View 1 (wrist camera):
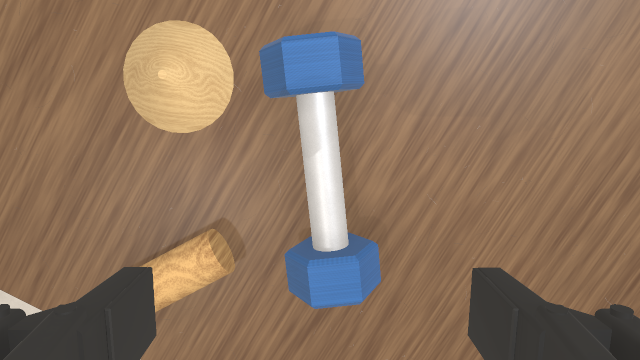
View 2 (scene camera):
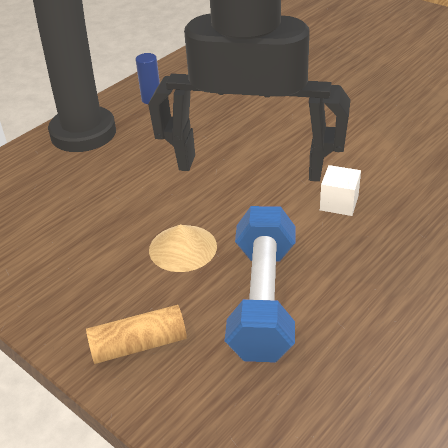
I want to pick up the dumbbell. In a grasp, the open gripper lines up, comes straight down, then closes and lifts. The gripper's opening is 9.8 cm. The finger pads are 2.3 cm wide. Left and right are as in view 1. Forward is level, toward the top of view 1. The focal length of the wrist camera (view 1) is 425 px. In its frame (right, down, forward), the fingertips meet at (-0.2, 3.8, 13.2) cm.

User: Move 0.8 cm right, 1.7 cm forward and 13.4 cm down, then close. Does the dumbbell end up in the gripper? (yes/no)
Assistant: no

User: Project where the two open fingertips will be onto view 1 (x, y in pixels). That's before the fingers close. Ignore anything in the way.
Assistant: (246, 177) and (405, 178)

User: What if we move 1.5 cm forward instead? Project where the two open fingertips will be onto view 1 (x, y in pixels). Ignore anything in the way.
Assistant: (151, 255) and (472, 256)

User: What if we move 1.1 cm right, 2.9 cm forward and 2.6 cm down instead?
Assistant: (207, 193) and (479, 194)

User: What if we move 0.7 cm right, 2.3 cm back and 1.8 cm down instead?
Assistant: (195, 339) and (466, 339)
